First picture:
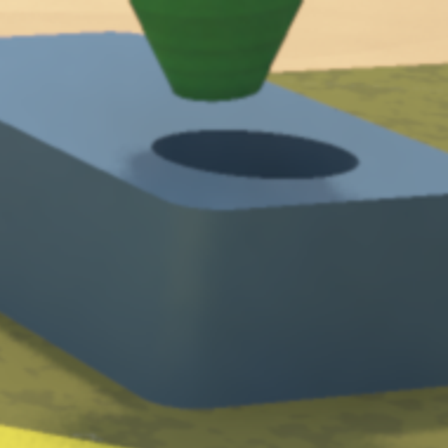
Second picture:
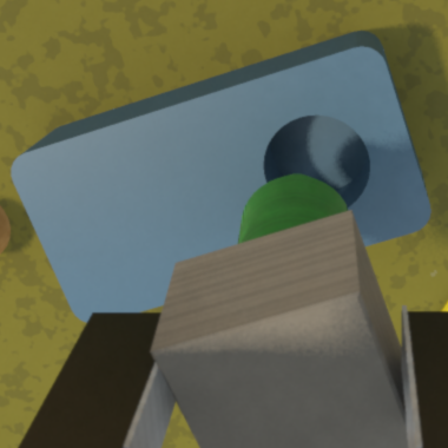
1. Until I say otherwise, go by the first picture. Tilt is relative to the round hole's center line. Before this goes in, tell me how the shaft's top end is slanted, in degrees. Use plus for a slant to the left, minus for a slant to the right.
+6.1°
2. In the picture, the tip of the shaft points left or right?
right
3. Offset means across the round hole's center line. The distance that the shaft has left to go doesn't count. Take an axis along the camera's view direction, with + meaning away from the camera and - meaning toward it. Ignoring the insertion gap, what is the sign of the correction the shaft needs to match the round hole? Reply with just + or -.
-
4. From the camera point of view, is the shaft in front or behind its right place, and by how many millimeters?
Behind, 2.6 mm
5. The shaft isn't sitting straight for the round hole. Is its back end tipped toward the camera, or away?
Toward
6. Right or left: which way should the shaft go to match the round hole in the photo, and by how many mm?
Right, 4.8 mm
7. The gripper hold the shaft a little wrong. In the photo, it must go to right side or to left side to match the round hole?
Right side
